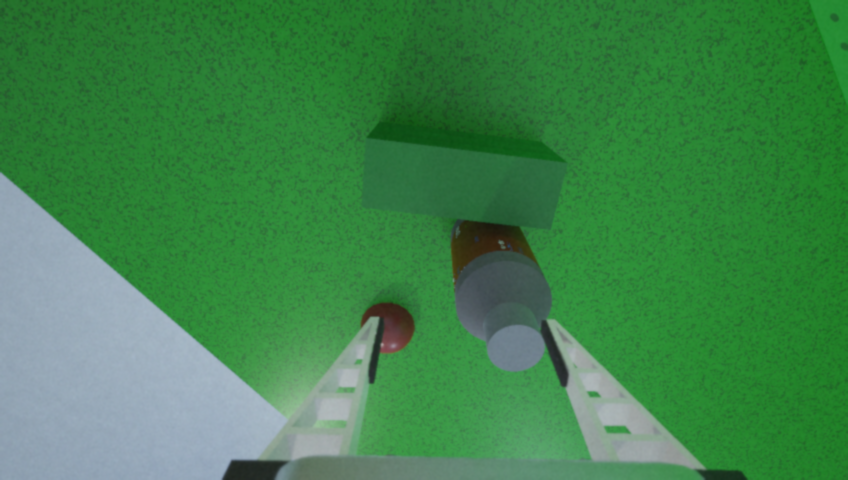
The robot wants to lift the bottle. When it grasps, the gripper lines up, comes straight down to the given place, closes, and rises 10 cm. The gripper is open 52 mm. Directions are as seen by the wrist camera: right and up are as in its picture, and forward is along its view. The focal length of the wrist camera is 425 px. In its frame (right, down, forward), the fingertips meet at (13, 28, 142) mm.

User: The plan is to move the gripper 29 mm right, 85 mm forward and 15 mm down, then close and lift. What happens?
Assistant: It's held firmly, and lifts cleanly.

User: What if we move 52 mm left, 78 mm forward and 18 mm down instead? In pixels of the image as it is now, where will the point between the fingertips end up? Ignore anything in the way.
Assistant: (347, 329)

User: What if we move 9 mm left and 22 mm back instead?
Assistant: (435, 339)

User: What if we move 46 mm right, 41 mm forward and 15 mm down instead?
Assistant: (561, 339)

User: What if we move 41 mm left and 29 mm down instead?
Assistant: (340, 411)
